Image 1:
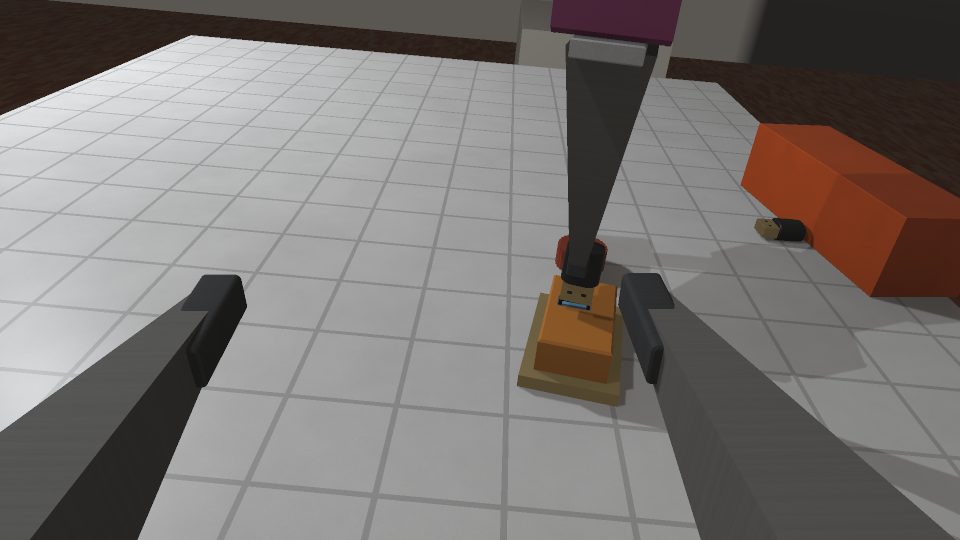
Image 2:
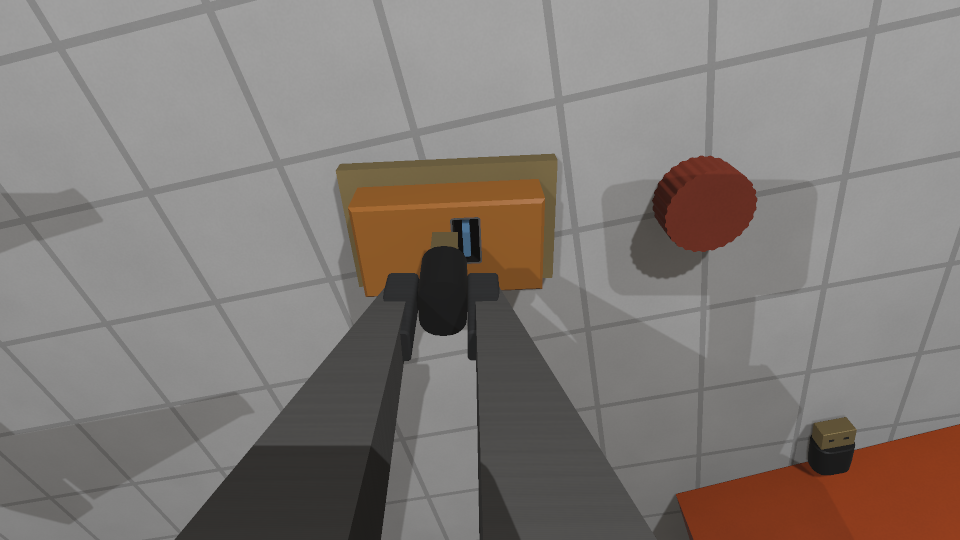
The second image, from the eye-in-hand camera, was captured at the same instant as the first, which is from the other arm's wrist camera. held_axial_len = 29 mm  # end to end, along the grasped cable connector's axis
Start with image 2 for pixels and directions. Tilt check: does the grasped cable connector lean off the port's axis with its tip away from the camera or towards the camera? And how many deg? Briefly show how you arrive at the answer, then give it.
If it were straight, the grasped cable connector would be seen about 30° from end-on
It's seen about 31° from end-on
Its back end leans 31 - 30 = 1° away from the camera, so its tip points towards the camera
Final answer: towards, 1°

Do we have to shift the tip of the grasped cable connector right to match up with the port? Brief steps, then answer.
Tip at (445, 253), port at (466, 241)
Gap along the axis ≈ 6.5 mm
Pushed straight in, it lands at (446, 243)
Its miss has a component of 19.9 px left
Scale that way ≈ 3.16 px/mm
Offset = 19.9 / 3.16 = 6.3 mm
Final answer: yes

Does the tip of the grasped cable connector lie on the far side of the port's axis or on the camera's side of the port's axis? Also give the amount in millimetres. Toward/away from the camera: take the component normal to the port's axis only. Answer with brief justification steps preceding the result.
Image 2: tip at (445, 253), port at (466, 241)
Image 1: tip at (575, 298), port at (574, 302)
Let g be the gap along the axis, d the offset away from image 2's camera, and s the offset to the right in image 2
s ≈ -6.3 mm
In image 2 it looks 3.6 mm out along the axis: 0.48 g + 0.88 d + 0.04 s = 3.6
In image 1 it looks 2.1 mm out along the axis: 0.84 g - 0.05 d + 0.53 s = 2.1
Solving: g = 6.5 mm, d = 0.8 mm
Final answer: far side, 0.8 mm

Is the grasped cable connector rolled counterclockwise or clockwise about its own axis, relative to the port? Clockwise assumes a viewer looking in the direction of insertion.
clockwise

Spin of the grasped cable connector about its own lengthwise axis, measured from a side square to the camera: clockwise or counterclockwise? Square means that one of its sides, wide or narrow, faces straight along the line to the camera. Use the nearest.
counterclockwise
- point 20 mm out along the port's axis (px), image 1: (581, 267)
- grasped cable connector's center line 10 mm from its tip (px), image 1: (579, 281)
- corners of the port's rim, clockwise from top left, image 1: (559, 295), (590, 301), (589, 310), (557, 304)
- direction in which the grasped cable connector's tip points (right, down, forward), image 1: [-0.09, 0.86, 0.51]
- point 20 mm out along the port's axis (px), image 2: (466, 275)
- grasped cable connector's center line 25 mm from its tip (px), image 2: (443, 301)
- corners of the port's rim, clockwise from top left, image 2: (451, 220), (478, 218), (480, 261), (455, 262)
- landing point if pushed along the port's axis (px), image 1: (573, 310)
